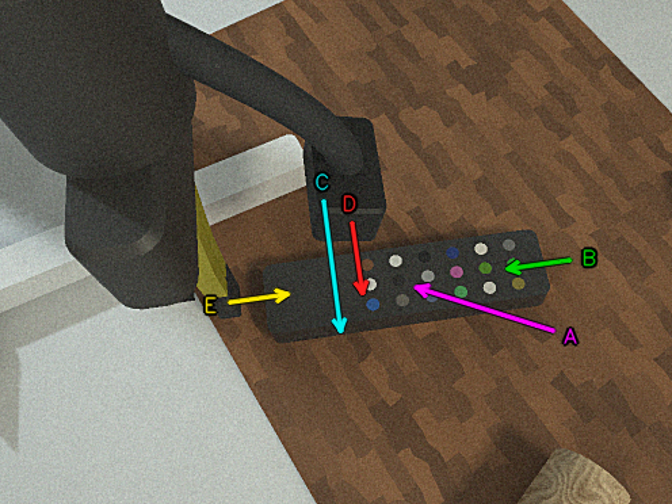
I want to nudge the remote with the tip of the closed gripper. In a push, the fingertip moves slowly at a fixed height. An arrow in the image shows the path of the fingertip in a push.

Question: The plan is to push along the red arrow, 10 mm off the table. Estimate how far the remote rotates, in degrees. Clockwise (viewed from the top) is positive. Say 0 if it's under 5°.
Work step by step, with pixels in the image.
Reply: The push goes from (352, 222) to (362, 293).
In the image, it goes mostly down.
The center of mass is at (406, 285).
The push's line passes left of the center of mass.
Pushing down, left of the center of mass, turns it counterclockwise.
Answer: -21
